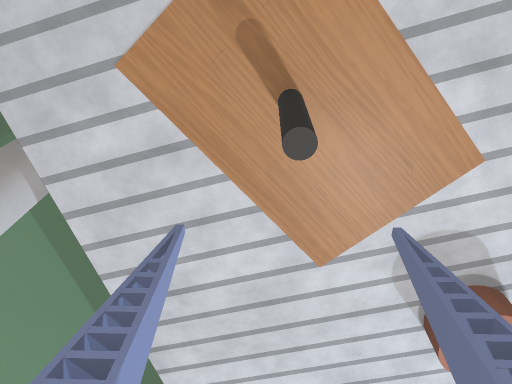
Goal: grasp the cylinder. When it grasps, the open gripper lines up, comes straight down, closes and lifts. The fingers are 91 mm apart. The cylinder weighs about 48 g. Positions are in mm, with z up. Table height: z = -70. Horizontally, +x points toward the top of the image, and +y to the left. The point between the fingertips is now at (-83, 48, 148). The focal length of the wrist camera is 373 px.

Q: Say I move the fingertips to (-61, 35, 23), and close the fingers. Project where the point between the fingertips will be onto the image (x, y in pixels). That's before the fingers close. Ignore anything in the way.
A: (298, 106)

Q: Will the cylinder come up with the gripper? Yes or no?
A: No
